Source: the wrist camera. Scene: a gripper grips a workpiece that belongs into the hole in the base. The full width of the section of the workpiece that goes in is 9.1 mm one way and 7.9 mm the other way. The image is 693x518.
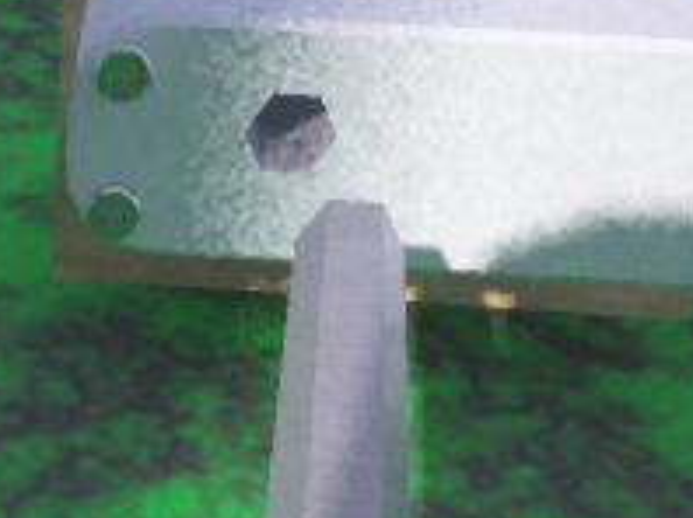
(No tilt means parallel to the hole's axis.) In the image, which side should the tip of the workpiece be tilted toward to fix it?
Left

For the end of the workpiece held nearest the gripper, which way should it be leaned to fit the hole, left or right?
right

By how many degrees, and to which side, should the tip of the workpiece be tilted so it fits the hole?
5.9° to the left

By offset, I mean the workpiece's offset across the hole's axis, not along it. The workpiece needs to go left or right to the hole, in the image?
Left

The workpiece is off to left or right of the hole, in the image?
Right

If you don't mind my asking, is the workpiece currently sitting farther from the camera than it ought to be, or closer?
closer

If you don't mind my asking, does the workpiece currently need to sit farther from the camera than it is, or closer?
farther

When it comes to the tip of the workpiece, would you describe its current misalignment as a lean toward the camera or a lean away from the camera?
Away

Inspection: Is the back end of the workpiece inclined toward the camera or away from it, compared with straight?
The back end is inclined 1.9° toward the camera.
